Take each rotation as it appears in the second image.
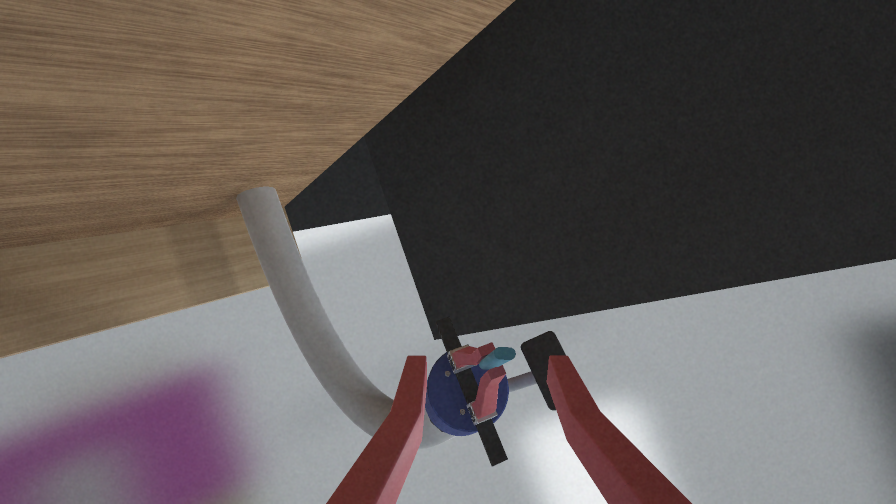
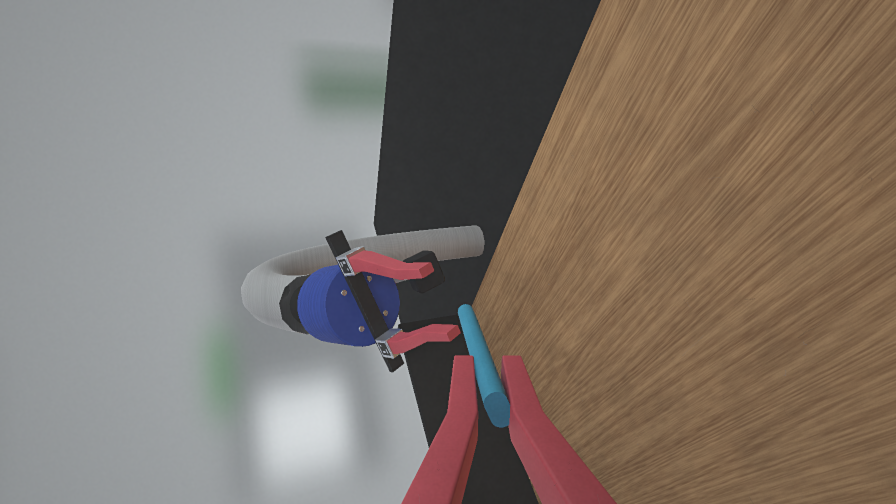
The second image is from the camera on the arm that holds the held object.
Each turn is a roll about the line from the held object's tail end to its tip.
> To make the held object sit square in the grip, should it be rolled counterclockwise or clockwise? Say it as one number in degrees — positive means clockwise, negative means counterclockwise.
+23
